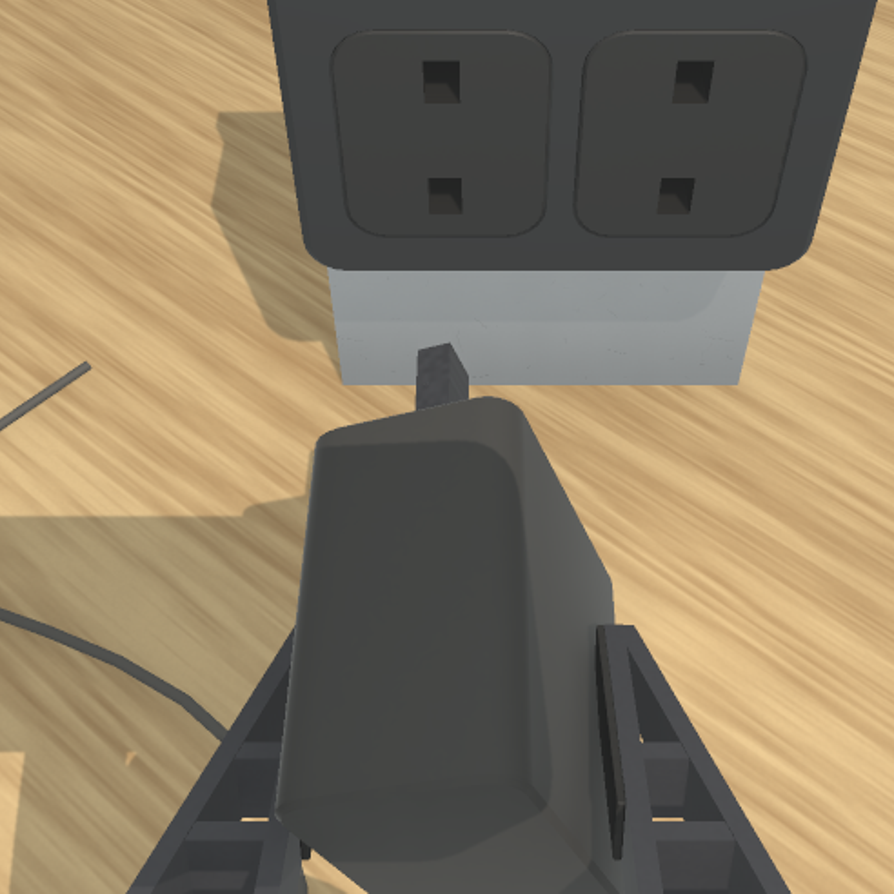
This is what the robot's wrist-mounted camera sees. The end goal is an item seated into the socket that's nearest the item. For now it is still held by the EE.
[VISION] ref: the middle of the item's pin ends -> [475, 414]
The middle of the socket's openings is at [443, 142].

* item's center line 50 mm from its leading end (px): [472, 819]
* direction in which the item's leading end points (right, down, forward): [0.00, -0.75, 0.66]
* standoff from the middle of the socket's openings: 53.0 mm
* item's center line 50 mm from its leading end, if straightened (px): [472, 819]
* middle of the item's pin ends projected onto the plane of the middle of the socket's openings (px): [476, 138]
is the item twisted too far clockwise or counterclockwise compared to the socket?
counterclockwise
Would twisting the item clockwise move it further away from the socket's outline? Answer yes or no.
No
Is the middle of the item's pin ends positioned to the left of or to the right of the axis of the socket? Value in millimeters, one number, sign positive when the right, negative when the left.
5.0
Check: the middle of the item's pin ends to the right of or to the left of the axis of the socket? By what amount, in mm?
right, 5.0 mm
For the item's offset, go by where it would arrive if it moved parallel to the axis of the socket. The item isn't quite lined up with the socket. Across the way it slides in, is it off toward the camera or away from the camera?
toward
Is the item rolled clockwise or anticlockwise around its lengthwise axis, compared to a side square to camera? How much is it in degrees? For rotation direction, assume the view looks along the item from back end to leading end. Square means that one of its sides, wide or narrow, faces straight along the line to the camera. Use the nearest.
anticlockwise, 20°
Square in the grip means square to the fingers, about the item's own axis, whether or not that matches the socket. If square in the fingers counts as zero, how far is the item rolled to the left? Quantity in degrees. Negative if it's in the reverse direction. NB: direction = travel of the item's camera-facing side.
19
